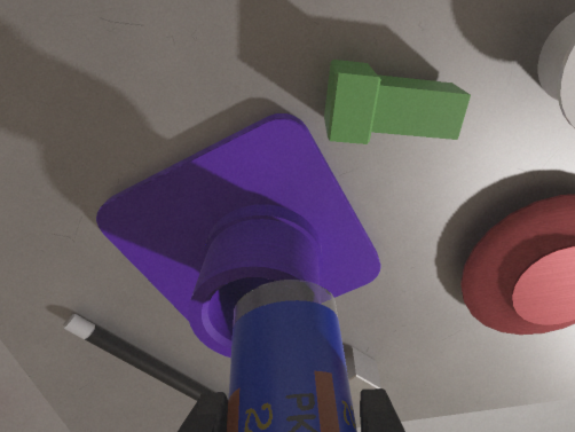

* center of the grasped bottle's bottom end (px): (285, 305)
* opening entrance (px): (255, 317)
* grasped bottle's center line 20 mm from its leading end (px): (288, 362)
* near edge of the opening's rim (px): (258, 281)
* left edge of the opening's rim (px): (206, 315)
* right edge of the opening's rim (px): (303, 320)
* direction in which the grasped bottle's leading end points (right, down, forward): [-0.13, -0.63, 0.76]
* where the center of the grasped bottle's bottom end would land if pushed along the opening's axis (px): (285, 293)
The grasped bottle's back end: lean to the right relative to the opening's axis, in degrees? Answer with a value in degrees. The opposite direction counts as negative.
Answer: 6.4
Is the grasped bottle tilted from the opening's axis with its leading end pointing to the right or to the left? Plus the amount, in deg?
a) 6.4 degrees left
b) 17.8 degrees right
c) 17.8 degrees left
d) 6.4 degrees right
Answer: a
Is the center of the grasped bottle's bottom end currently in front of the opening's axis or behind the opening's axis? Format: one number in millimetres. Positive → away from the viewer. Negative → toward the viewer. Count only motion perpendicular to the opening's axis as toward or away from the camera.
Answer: -13.5
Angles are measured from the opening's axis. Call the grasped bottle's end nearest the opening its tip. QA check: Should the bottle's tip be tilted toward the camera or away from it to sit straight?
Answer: The tip should be tilted 13.0° away from the camera.
